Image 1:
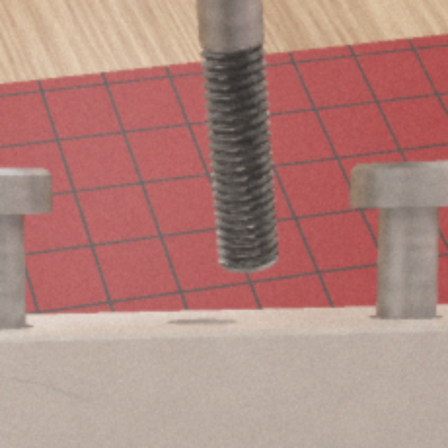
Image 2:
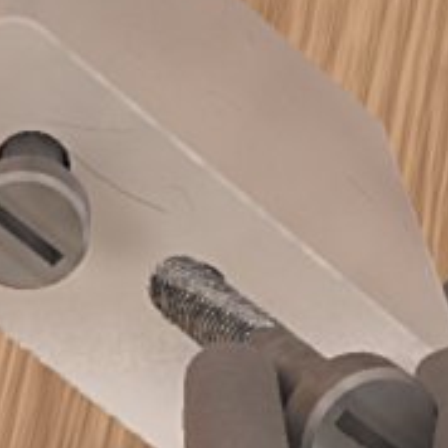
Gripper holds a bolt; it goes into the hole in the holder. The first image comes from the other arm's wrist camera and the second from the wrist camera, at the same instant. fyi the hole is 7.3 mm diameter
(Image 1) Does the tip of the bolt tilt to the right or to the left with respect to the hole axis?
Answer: right
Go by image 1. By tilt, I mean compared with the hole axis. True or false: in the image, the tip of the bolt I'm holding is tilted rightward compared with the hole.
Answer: True
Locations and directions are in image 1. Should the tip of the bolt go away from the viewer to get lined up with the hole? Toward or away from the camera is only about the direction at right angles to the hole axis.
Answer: yes
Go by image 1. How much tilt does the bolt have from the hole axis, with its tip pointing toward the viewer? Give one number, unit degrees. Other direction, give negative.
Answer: -20.6
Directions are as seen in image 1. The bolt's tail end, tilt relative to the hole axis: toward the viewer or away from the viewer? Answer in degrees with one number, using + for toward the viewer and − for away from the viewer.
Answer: 20.6
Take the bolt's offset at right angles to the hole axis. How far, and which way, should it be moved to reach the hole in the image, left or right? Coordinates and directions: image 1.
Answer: 4.4 mm left
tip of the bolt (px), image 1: (248, 261)
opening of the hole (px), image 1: (203, 321)
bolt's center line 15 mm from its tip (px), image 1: (237, 111)
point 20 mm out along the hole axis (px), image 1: (203, 114)
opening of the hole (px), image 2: (191, 295)
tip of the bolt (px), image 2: (175, 284)
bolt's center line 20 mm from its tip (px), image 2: (262, 353)
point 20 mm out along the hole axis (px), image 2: (201, 399)
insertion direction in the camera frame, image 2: [0.01, -0.41, 0.91]
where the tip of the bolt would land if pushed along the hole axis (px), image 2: (173, 256)
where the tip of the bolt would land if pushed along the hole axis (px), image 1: (248, 322)
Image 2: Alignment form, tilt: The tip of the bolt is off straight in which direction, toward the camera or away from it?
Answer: The tip is off straight by 6.9° away from the camera.
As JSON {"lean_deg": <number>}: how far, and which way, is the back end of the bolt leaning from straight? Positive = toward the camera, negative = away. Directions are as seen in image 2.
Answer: {"lean_deg": 6.9}
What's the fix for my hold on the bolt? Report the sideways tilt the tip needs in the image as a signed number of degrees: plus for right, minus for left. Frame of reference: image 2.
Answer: 20.0°
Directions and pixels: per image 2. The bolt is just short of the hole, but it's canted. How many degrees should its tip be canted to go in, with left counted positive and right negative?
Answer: -20.0°
